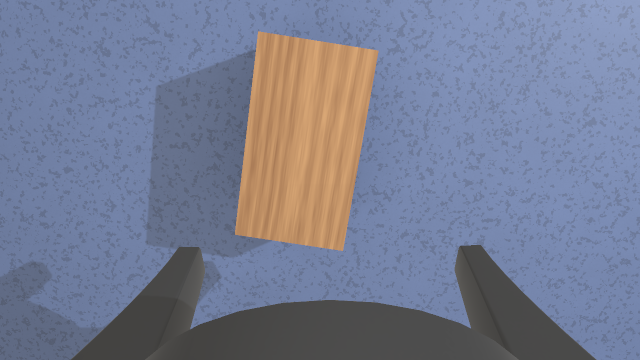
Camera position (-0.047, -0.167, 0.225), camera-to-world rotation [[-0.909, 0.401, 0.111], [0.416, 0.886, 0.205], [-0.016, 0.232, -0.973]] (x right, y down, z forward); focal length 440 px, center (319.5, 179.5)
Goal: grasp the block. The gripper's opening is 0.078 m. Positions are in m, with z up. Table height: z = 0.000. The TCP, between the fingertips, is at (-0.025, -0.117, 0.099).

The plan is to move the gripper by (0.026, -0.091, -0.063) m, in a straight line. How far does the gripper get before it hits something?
About 0.077 m
